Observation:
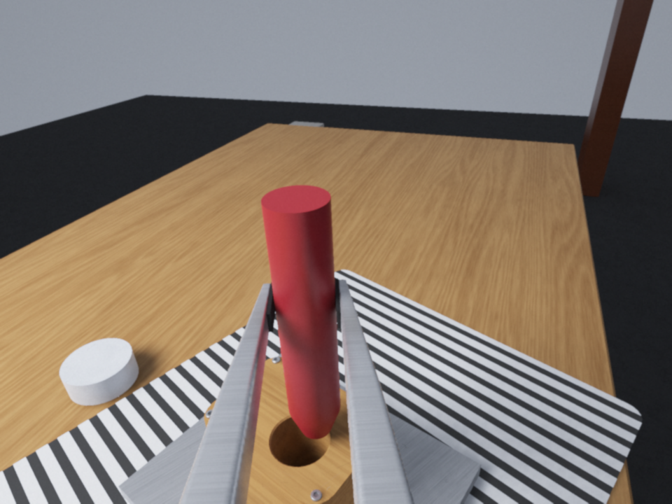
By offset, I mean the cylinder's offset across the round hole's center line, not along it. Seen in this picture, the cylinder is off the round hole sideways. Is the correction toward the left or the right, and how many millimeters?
Toward the left, 8.2 mm
